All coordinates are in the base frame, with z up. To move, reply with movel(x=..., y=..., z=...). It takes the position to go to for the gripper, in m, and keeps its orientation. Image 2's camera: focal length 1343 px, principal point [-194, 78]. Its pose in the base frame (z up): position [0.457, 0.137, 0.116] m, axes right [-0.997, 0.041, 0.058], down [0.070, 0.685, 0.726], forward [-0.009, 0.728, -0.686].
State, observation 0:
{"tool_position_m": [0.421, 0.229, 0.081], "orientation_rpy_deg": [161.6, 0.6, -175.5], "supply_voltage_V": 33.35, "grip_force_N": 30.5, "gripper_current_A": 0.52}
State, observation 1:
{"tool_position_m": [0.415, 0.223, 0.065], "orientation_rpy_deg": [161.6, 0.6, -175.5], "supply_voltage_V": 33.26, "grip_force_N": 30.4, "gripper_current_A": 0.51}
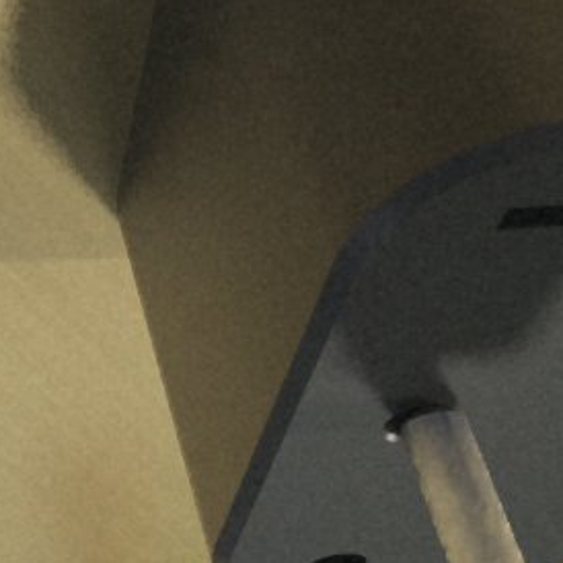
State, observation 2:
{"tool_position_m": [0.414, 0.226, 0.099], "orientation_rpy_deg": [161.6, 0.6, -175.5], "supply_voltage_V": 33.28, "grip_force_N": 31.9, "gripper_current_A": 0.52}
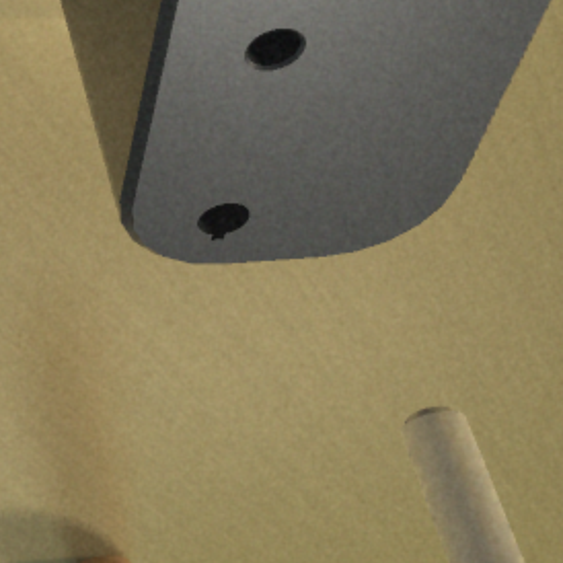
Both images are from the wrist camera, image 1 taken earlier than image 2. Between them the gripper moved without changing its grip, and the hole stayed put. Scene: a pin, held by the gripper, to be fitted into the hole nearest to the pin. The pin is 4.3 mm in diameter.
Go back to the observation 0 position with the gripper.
movel(x=0.421, y=0.229, z=0.081)
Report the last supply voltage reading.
33.28 V
